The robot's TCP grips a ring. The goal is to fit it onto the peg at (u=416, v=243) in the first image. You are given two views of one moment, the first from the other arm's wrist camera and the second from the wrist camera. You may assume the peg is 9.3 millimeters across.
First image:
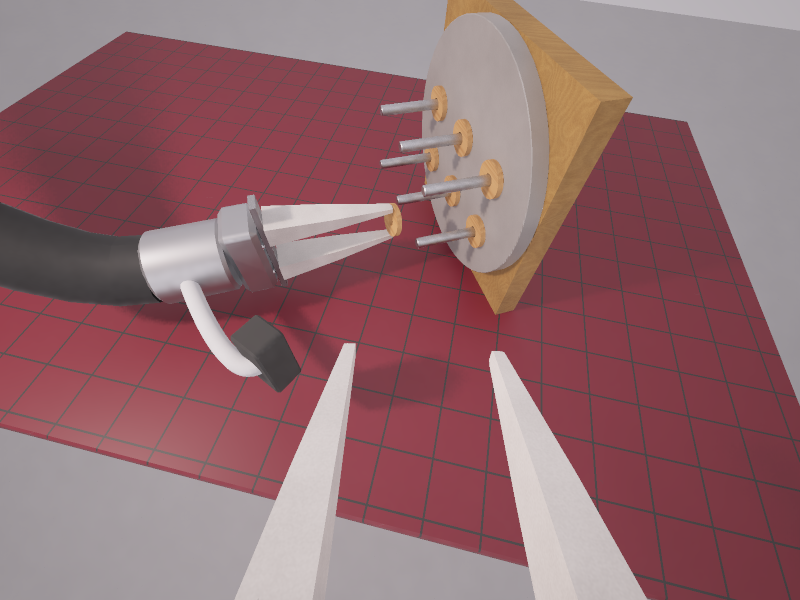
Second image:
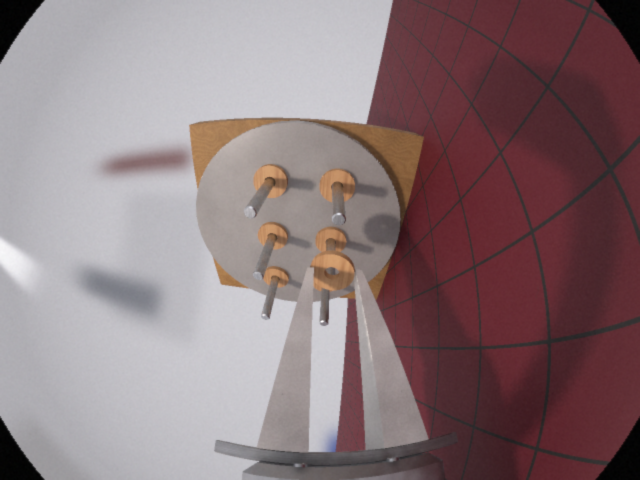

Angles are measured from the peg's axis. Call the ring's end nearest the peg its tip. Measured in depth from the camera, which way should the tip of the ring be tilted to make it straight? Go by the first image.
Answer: Toward the camera

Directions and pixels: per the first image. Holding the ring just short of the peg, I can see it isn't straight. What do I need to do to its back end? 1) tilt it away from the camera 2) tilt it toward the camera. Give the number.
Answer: 1

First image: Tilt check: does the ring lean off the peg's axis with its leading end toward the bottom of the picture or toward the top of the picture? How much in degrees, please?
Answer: 1.7° down

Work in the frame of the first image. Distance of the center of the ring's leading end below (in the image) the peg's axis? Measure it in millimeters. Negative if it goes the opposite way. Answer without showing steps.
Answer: -25.4

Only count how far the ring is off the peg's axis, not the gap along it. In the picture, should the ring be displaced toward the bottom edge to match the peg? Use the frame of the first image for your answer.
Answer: Yes

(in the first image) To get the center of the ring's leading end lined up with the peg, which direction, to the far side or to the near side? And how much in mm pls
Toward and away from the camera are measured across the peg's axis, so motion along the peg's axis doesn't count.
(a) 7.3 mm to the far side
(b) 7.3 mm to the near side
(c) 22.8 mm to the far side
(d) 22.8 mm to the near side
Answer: d
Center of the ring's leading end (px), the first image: x=395, y=219
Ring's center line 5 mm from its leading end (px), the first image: x=390, y=220
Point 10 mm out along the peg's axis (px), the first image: x=406, y=245
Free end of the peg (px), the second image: x=338, y=220
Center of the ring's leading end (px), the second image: x=332, y=269
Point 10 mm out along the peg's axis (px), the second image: x=339, y=228
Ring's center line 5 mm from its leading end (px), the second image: x=331, y=273
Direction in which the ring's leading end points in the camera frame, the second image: [0.18, -0.48, 0.86]
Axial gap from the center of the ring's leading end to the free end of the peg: 9.7 mm
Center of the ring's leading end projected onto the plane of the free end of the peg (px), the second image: x=332, y=260
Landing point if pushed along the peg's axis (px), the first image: x=404, y=217

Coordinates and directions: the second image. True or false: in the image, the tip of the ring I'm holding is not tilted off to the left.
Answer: True
